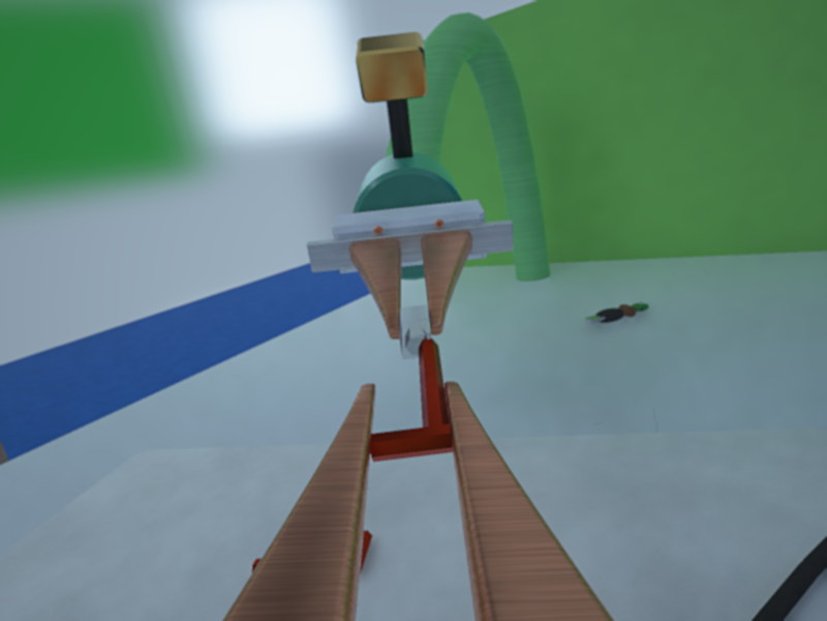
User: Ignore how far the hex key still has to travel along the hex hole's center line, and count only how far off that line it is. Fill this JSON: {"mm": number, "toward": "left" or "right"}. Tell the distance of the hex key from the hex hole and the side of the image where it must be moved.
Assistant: {"mm": 4.2, "toward": "left"}
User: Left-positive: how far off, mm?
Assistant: -4.2 mm
